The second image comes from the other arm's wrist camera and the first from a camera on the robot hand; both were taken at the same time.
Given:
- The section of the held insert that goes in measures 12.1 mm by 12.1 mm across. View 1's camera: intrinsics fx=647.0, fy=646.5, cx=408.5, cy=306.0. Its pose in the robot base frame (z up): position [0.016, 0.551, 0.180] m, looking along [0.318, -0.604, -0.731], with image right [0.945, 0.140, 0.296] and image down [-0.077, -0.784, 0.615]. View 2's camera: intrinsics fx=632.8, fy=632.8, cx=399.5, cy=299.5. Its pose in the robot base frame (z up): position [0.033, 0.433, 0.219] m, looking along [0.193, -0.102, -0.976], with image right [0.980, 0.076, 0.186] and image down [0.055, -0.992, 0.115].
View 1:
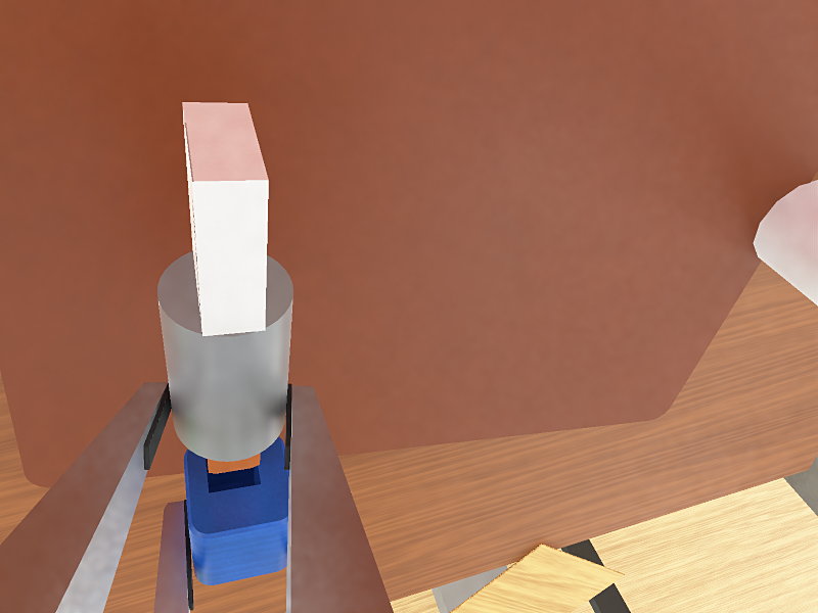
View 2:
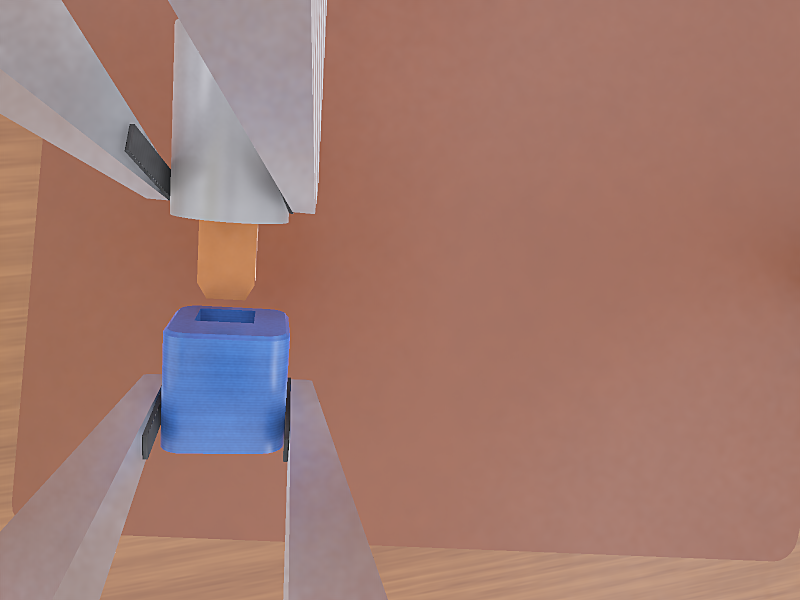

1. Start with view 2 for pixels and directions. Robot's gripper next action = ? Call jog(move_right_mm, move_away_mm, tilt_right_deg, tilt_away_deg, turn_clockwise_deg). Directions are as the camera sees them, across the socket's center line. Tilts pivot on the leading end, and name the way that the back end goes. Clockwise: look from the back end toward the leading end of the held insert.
jog(0.0, 0.0, 0, 0, 0)
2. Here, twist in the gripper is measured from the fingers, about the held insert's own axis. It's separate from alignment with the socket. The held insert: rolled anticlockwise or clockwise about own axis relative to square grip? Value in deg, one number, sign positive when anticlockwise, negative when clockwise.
11.2
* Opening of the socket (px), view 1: (232, 467)
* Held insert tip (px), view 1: (232, 456)
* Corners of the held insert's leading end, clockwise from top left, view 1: (213, 445), (246, 441), (251, 468), (216, 473)
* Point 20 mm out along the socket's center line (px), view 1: (231, 419)
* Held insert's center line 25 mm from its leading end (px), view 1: (230, 393)
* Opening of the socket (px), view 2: (226, 315)
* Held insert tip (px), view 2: (227, 295)
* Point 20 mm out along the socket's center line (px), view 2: (230, 228)
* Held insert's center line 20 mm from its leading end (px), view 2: (231, 207)
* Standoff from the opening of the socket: 5 mm
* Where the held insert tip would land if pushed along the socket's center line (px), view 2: (226, 315)
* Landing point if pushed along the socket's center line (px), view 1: (232, 467)
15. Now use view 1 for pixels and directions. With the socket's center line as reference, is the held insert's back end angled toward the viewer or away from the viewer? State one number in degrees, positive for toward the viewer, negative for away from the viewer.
-0.4
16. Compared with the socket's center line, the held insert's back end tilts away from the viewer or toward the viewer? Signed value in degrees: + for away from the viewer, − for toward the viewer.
0.4
